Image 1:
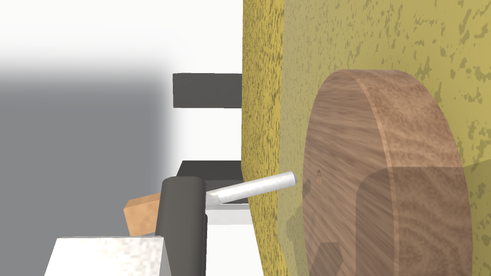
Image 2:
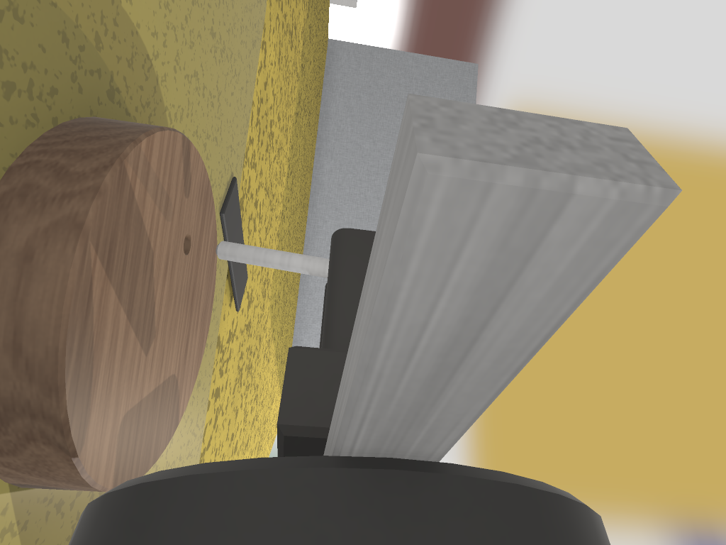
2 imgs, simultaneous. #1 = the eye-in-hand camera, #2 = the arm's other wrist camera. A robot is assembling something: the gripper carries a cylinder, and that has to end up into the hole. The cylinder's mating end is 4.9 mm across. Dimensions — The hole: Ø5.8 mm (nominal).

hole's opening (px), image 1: (319, 178)
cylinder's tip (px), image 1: (295, 177)
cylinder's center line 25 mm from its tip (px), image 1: (221, 195)
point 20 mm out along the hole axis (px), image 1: (259, 178)
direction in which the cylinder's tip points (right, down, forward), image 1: [0.97, -0.23, 0.10]
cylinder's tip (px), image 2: (218, 249)
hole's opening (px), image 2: (187, 244)
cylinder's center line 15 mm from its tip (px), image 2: (272, 258)
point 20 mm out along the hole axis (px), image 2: (264, 253)
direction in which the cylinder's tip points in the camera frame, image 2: [-0.98, -0.17, 0.12]
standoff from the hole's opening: 8 mm
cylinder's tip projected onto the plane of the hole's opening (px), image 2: (187, 246)
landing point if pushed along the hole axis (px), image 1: (319, 177)

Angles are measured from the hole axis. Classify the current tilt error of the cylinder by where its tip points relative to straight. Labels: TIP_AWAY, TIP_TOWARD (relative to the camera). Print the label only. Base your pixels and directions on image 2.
TIP_AWAY

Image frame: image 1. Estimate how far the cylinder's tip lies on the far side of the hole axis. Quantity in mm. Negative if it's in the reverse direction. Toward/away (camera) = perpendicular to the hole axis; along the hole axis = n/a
0
